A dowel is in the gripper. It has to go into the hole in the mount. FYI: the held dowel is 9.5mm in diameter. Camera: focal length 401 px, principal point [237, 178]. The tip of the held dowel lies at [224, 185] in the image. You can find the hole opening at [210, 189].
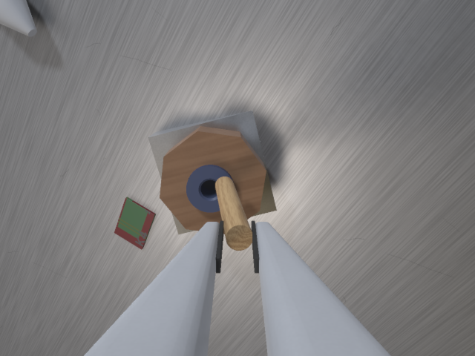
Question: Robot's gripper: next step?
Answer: Tilt the dowel's tail end 5° left, pivoting on its tip. Shift the dowel 7 mm left and 5 mm away from the camera. Then push it straight in.

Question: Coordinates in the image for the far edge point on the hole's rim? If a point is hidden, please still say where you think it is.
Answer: [209, 198]

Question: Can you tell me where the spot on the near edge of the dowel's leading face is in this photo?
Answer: [225, 176]

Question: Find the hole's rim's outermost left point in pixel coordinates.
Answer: [200, 188]

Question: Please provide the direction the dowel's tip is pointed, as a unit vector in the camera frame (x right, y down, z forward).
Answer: [-0.11, -0.25, 0.96]

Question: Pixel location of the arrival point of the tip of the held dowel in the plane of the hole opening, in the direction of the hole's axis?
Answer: [224, 182]

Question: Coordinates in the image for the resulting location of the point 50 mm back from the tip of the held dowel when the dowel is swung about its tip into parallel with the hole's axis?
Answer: [222, 219]
